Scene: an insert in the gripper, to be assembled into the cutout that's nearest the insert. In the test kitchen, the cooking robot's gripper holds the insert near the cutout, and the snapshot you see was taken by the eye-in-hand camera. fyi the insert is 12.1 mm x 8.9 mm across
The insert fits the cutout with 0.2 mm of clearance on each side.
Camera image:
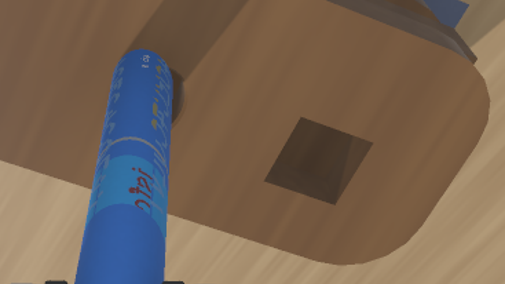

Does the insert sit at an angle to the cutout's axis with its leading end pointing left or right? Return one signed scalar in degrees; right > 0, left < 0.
4

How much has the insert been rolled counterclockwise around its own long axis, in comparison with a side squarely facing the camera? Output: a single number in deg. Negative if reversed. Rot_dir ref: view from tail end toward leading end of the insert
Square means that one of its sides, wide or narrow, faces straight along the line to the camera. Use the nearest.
7

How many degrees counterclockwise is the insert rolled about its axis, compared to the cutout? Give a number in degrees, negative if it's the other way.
25

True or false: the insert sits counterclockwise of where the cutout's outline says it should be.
True.

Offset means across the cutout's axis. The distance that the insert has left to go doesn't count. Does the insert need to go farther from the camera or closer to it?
Farther from the camera, by 3.7 mm.

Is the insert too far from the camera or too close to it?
Too close to the camera, by 3.7 mm.

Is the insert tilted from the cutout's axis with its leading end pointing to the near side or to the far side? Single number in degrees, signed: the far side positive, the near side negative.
1

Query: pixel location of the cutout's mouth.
x=152, y=104

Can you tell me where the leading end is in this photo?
x=142, y=85

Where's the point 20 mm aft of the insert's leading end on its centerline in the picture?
x=132, y=169

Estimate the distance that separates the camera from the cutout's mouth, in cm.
12.1 cm

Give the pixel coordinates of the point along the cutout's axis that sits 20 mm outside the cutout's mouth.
x=156, y=193

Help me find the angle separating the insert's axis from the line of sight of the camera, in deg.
31

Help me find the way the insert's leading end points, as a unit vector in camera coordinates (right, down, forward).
[0.01, -0.35, 0.94]

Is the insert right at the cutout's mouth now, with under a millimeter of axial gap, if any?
Yes

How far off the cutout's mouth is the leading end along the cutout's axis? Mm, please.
0.5 mm

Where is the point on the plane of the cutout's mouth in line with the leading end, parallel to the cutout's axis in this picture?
x=142, y=83
